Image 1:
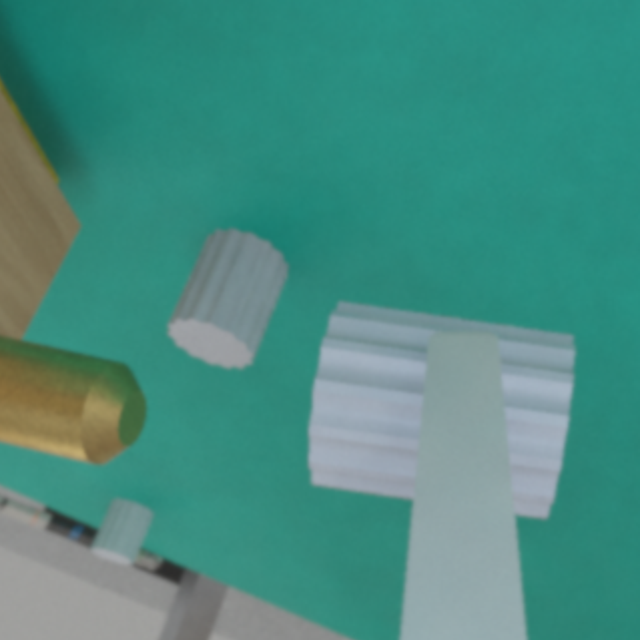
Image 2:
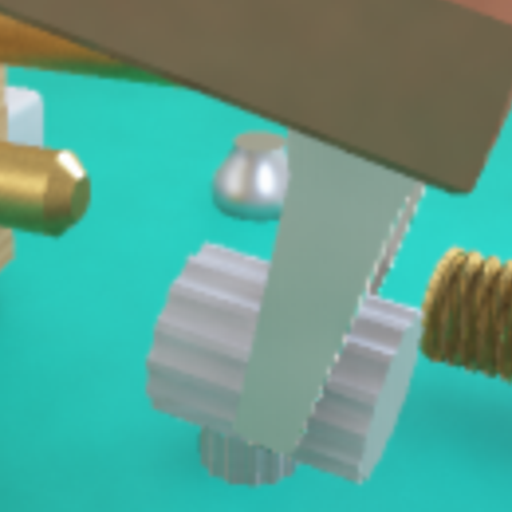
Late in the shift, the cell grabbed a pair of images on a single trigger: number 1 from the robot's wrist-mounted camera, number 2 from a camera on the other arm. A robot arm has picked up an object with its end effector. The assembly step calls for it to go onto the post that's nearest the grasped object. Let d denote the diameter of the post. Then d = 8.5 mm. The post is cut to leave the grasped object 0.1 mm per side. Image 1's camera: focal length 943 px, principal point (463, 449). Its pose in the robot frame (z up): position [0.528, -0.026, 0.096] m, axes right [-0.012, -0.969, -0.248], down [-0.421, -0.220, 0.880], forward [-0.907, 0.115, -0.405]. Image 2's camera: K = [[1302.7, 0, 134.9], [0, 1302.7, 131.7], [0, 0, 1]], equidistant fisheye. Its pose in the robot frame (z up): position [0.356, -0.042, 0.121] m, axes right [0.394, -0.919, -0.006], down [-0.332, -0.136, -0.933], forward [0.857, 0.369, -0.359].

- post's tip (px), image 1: (132, 418)
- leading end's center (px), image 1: (329, 394)
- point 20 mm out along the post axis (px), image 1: (369, 473)
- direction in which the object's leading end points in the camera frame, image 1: [-0.99, -0.14, 0.01]
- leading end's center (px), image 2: (185, 326)
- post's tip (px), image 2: (81, 197)
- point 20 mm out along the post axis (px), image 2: (278, 231)
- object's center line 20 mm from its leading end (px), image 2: (388, 395)
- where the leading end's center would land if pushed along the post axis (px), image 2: (58, 300)
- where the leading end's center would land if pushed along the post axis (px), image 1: (190, 363)
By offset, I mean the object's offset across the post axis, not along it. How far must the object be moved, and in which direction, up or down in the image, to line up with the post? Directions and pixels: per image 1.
6 mm down
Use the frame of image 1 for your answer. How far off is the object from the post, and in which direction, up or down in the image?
6 mm up
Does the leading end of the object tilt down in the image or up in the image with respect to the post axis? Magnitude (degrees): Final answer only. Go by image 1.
down, 4.5 degrees
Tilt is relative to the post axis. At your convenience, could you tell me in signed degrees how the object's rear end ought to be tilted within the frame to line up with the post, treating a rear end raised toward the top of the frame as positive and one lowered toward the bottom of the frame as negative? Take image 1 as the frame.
-4.5°
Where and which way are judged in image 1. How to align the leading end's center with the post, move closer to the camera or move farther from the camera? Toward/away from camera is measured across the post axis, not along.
closer
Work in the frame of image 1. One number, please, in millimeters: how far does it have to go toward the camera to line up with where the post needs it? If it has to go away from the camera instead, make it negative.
+8 mm
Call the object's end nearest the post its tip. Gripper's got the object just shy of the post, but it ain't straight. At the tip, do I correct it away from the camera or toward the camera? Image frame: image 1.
Away
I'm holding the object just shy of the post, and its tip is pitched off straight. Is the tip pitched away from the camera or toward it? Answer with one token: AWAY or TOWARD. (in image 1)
TOWARD
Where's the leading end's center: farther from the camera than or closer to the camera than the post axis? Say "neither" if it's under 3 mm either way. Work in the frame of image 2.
neither
